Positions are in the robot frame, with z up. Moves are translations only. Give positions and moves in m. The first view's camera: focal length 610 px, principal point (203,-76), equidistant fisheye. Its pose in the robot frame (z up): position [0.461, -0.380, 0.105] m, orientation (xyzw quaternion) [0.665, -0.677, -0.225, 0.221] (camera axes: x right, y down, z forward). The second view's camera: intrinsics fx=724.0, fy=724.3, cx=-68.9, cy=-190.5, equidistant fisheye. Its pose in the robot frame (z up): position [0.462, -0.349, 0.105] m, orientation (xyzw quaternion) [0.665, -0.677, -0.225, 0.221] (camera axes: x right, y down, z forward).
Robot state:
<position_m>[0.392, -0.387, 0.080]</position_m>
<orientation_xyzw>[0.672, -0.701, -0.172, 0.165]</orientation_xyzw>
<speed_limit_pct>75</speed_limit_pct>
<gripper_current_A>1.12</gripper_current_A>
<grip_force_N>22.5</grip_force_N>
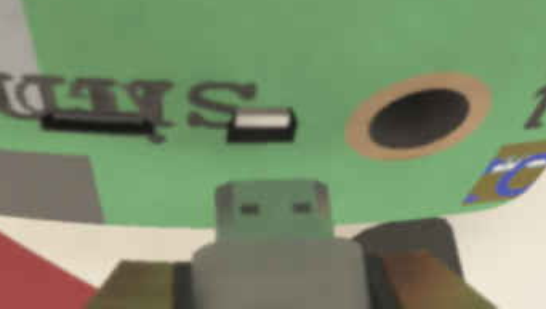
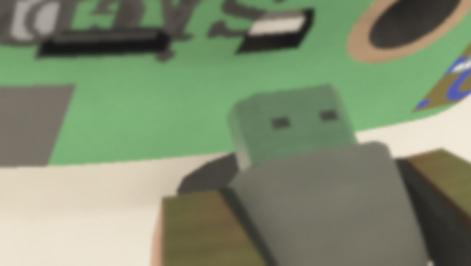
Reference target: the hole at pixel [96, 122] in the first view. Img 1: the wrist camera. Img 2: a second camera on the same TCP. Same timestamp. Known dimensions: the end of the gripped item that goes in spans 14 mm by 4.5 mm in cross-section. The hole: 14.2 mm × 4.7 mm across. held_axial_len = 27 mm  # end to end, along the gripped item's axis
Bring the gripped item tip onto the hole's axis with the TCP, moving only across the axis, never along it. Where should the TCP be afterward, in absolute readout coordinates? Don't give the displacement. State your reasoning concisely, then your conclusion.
Now at [0.392, -0.387, 0.080]
Move by [0.006, 0.021, 0.000]
x: 0.392 + 0.006 = 0.398
y: -0.387 + 0.021 = -0.366
z: 0.080 + 0.000 = 0.080
So: [0.398, -0.366, 0.080]
